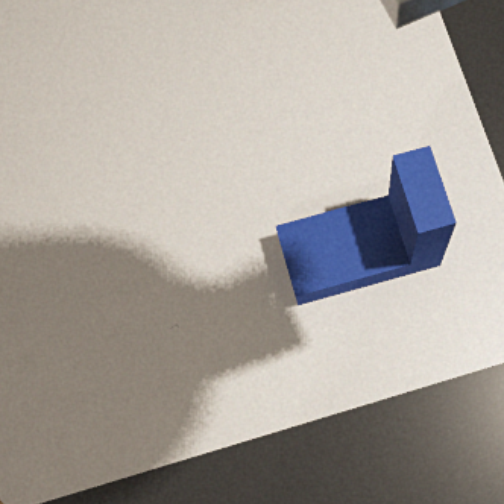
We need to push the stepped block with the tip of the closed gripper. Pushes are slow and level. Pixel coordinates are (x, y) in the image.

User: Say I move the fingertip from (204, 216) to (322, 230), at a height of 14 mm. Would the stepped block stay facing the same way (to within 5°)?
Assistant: Yes.
